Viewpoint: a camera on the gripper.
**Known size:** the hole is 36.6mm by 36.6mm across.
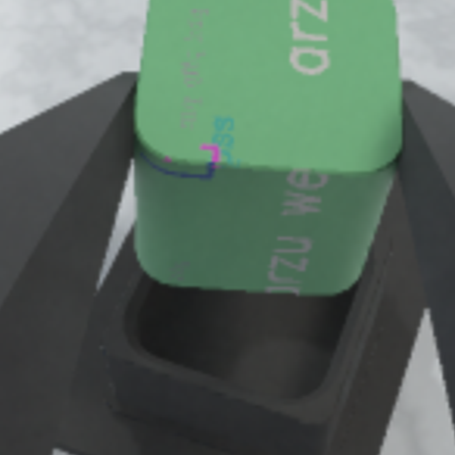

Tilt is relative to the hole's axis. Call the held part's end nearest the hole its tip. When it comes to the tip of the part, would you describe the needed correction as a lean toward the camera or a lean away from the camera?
Toward
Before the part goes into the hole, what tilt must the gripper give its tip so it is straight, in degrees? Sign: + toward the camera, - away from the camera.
+3°
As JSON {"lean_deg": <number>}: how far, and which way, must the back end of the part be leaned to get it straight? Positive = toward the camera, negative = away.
{"lean_deg": -3}
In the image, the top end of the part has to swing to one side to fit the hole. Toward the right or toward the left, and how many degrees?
Toward the left, 4°
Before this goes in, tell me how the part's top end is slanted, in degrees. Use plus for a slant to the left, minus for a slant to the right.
-4°
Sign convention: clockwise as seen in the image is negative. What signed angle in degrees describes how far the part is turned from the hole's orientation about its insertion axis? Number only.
18
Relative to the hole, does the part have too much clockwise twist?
No.
